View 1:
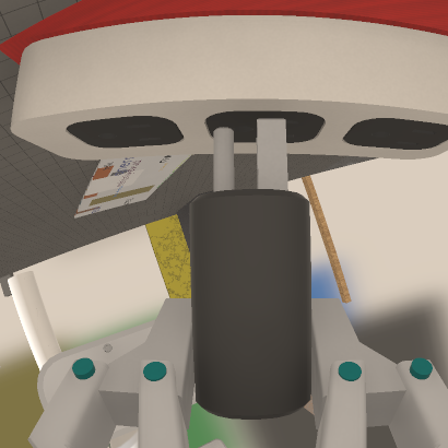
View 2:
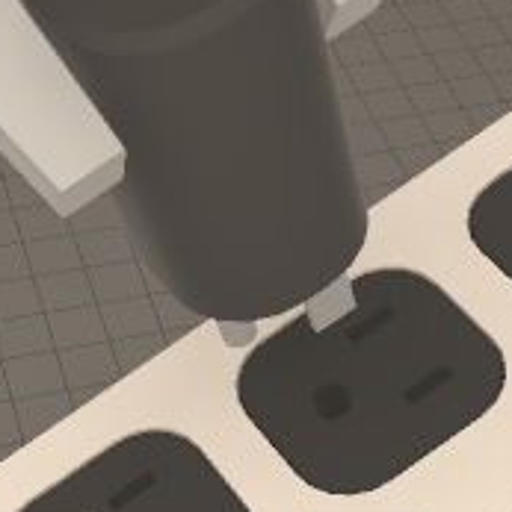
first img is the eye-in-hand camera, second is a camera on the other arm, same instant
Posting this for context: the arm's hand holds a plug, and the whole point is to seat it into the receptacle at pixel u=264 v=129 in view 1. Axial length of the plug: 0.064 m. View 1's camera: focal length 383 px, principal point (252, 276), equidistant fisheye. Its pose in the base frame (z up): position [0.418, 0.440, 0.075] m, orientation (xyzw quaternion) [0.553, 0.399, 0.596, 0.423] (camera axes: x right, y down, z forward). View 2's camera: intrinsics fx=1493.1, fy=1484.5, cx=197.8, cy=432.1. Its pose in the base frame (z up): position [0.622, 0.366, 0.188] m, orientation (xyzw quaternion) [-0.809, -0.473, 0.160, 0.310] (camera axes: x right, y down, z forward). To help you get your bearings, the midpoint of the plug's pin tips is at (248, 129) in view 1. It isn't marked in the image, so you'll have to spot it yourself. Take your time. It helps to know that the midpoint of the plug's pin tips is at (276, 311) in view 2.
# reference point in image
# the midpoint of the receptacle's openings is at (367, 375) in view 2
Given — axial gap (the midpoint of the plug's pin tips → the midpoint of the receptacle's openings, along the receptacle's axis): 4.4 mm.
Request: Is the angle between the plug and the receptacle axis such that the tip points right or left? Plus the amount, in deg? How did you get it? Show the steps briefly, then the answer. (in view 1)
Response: Tip at (248, 129)
50 mm back along its center line: (252, 340)
If it were straight, that would be at (248, 339)
The difference has a component of 4.2 px right
At about 4.26 px/mm, that's 4.2 / 4.26 = 1.0 mm
Its tail end leans asin(1.0 / 50) = 1° that way, so its tip points left
Final answer: 1 degree left
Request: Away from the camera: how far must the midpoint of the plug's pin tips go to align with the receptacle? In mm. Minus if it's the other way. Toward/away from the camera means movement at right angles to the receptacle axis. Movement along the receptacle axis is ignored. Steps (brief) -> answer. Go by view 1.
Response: View 1: tip at (248, 129), receptacle at (264, 129)
View 2: tip at (276, 311), receptacle at (367, 375)
Let g be the gap along the axis, d the offset away from view 1's camera, and s the offset to the right in view 1
s ≈ -4.1 mm
In view 1 it looks -0.1 mm out along the axis: 0.95 g + 0.31 d + 0.01 s = -0.1
In view 2 it looks 11.6 mm out along the axis: 0.55 g - 0.77 d + 0.34 s = 11.6
Solving: g = 4.4 mm, d = -13.7 mm
Final answer: 13.7
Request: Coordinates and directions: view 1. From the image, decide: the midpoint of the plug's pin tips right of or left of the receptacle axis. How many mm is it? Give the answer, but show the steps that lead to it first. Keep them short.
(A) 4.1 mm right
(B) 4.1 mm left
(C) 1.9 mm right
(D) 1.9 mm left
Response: Tip at (248, 129), receptacle at (264, 129)
Gap along the axis ≈ 4.4 mm
Pushed straight in, it lands at (248, 111)
Its miss has a component of 16.1 px left
Scale that way ≈ 3.89 px/mm
Offset = 16.1 / 3.89 = 4.1 mm
Final answer: B
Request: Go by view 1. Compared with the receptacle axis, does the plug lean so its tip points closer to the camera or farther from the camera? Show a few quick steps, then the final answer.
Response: If it were straight, the plug would be seen about 72° from end-on
It's seen about 70° from end-on
Its tail end leans 72 - 70 = 2° closer to the camera, so its tip points farther from the camera
Final answer: Farther
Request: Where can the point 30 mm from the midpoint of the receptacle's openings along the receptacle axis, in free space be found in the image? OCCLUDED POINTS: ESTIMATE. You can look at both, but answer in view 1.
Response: (264, 237)
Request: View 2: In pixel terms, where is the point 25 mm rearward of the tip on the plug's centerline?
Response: (233, 187)
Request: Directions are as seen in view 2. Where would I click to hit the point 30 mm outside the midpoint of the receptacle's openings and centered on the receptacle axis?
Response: (329, 239)
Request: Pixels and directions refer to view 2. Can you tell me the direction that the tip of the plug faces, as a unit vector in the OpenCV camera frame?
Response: [0.25, 0.53, 0.81]
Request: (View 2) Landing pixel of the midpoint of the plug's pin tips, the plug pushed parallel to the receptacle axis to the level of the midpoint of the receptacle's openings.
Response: (282, 329)
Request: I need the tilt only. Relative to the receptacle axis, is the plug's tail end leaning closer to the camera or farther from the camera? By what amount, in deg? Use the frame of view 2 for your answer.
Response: 3 degrees farther
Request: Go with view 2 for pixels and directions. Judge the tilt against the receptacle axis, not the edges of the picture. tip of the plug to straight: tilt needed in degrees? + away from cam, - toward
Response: +3°
